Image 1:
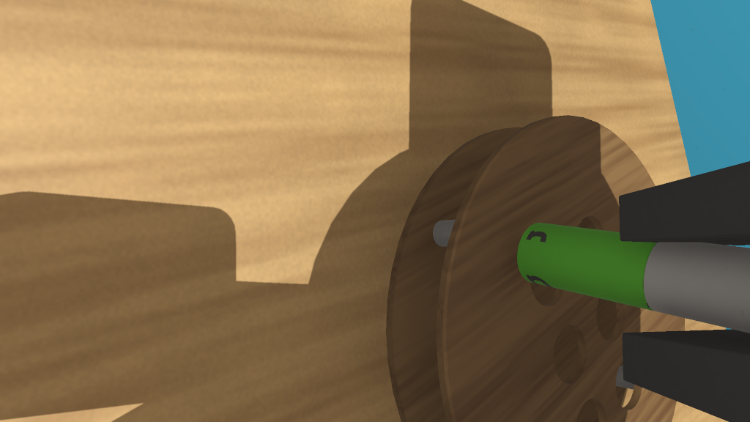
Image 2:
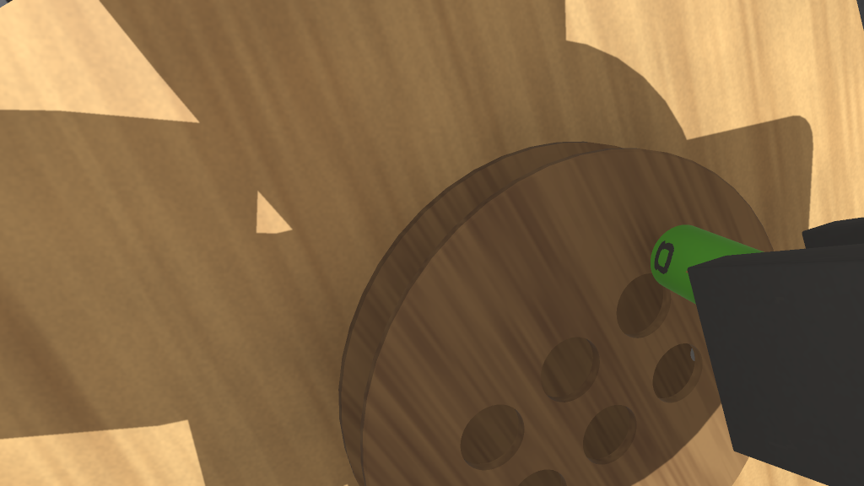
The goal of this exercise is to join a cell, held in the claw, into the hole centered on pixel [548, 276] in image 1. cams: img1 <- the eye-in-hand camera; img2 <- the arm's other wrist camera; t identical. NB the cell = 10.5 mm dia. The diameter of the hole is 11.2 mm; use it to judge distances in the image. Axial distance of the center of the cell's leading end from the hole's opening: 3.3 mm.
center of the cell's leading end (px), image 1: (534, 252)
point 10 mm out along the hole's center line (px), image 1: (598, 278)
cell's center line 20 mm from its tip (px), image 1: (650, 272)
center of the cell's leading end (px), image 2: (678, 256)
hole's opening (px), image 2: (644, 306)
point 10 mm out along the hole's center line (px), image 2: (690, 327)
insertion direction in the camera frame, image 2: [-0.38, -0.23, 0.90]
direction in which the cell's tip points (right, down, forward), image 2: [-0.24, -0.27, 0.93]
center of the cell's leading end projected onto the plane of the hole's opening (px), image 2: (663, 251)
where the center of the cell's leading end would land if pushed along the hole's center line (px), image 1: (519, 252)
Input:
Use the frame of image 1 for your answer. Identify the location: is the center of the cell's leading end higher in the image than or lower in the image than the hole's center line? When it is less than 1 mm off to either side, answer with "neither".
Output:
higher
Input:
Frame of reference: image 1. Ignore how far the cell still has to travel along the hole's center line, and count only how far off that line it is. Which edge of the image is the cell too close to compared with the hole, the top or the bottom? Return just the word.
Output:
top
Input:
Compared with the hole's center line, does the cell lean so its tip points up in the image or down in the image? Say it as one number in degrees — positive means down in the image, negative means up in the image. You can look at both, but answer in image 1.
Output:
-8.7
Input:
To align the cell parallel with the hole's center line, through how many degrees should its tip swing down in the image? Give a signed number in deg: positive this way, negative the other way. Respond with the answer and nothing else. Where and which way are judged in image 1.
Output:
8.7
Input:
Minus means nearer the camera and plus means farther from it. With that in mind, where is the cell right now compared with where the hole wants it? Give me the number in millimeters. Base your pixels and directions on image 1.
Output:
-8 mm
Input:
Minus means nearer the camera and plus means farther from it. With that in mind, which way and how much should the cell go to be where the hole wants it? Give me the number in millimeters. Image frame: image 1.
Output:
+8 mm
